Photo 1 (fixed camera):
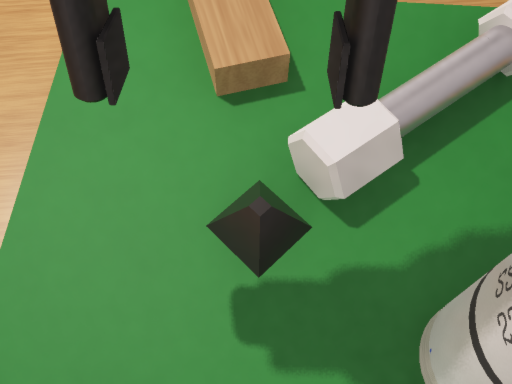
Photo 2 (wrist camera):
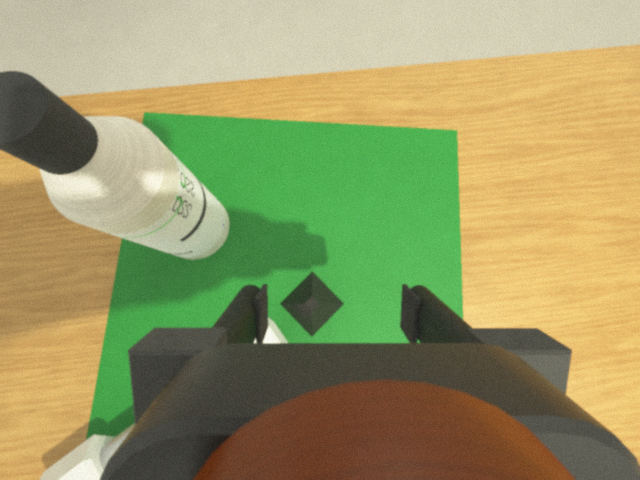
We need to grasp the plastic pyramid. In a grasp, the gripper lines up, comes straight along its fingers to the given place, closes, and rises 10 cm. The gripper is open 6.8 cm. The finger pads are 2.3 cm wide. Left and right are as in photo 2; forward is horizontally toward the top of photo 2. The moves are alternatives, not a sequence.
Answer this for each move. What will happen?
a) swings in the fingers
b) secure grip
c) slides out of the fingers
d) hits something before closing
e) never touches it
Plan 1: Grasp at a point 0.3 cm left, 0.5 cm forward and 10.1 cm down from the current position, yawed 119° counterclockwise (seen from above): c
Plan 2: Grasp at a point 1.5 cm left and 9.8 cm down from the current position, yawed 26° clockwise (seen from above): c
